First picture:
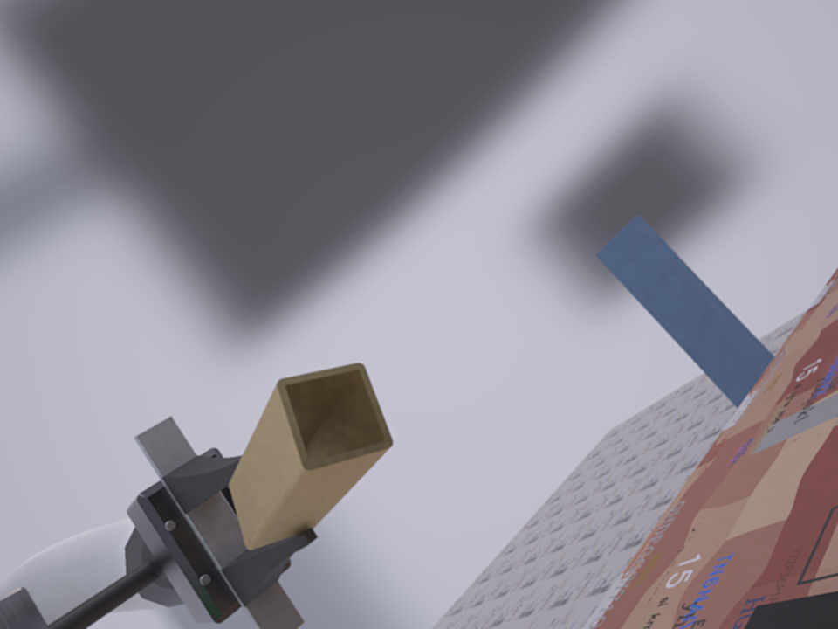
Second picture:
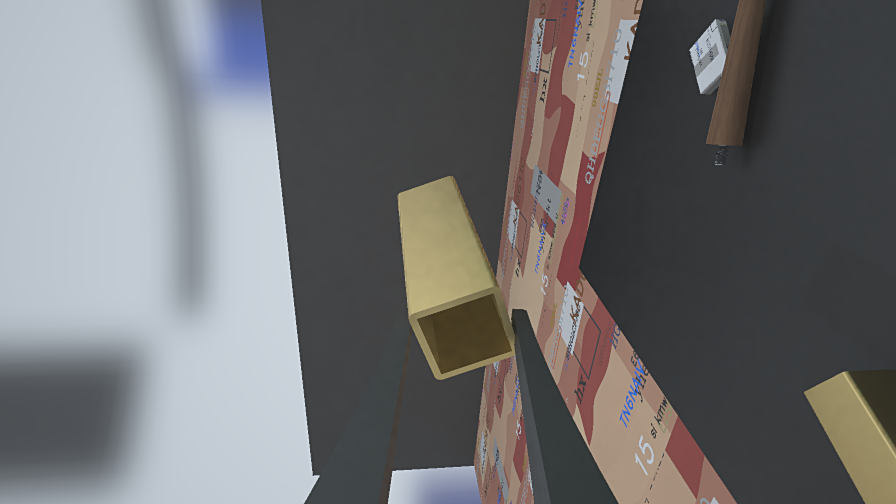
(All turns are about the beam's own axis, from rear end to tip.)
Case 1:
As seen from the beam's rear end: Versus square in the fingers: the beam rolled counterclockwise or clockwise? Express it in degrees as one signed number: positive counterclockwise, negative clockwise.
19.5
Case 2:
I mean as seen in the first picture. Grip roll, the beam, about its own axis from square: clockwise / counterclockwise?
clockwise
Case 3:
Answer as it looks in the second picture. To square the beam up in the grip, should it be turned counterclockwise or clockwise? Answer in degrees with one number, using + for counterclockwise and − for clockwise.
-19.5
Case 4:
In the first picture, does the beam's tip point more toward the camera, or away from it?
toward
